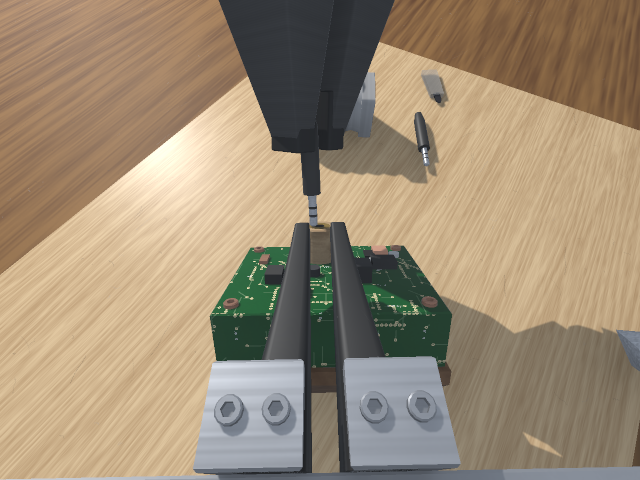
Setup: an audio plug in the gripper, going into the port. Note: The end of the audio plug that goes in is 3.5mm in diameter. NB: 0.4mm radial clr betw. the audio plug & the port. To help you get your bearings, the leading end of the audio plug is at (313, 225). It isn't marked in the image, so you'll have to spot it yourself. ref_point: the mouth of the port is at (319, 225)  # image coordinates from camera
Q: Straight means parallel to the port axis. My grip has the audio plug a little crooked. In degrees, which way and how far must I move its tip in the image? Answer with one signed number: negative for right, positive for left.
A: 2°

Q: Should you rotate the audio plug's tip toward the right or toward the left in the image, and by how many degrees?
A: Toward the left, 2°

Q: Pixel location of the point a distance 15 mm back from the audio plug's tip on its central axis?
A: (311, 191)

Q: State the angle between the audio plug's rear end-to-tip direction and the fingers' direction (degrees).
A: 4

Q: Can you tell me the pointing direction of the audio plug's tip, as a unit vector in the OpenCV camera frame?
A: [0.05, 0.93, 0.37]

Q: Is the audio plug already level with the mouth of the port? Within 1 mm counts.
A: Yes

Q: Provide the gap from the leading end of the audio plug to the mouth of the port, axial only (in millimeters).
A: 0.7

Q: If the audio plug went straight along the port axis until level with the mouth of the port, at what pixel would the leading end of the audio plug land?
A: (313, 226)

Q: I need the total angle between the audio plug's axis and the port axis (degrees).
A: 3
